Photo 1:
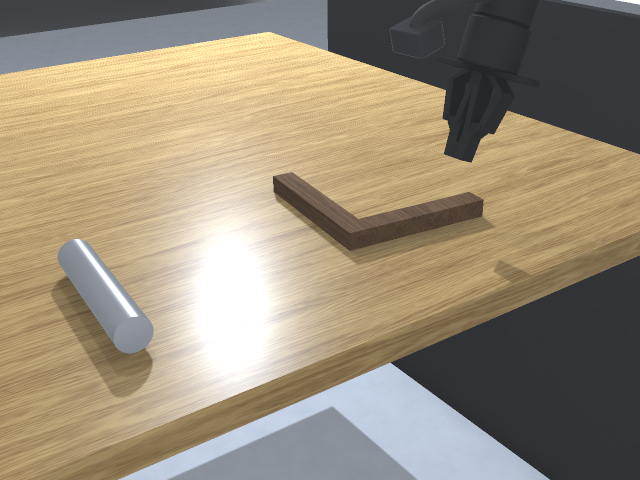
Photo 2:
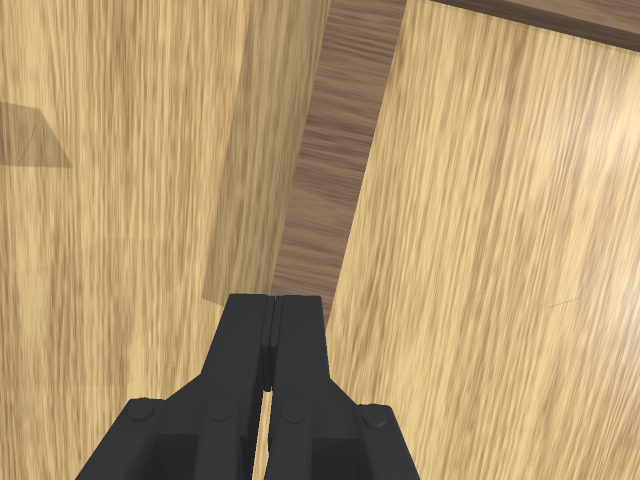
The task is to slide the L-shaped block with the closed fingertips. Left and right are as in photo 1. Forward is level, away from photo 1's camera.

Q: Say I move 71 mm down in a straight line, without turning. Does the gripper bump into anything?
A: Yes.
